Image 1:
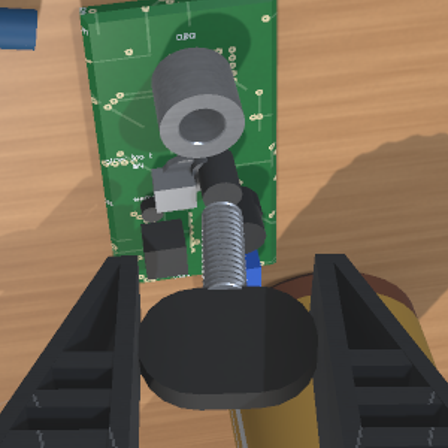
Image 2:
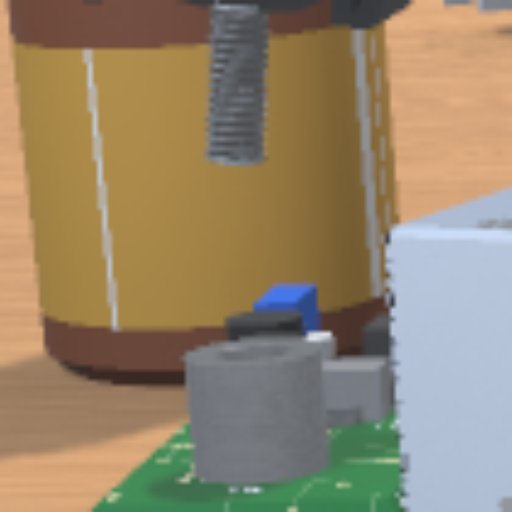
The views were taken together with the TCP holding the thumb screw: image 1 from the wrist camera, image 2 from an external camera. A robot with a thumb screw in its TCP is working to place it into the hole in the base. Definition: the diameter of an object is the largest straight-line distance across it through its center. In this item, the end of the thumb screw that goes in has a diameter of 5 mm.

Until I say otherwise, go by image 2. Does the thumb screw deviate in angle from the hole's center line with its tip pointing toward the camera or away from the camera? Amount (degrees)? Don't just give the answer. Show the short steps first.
If it were straight, the thumb screw would be seen about 82° from end-on
It's seen about 79° from end-on
Its back end leans 82 - 79 = 3° toward the camera, so its tip points away from the camera
Answer: away, 3 degrees

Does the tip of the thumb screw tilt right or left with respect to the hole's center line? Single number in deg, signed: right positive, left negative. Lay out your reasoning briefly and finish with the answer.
Tip at (234, 159)
10 mm back along its center line: (239, 32)
If it were straight, that would be at (223, 31)
The difference has a component of 15.6 px right
At about 12.62 px/mm, that's 15.6 / 12.62 = 1.2 mm
Its back end leans asin(1.2 / 10) = 7° that way, so its tip points left
Answer: -7
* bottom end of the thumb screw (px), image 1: (221, 214)
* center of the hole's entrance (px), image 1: (202, 126)
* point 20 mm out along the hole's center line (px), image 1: (228, 244)
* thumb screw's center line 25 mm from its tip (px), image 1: (229, 401)
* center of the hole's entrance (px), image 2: (252, 352)
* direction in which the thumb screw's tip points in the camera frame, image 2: [-0.06, 0.90, 0.43]
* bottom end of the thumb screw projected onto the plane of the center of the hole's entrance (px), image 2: (251, 352)
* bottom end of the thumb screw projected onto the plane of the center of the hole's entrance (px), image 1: (202, 125)
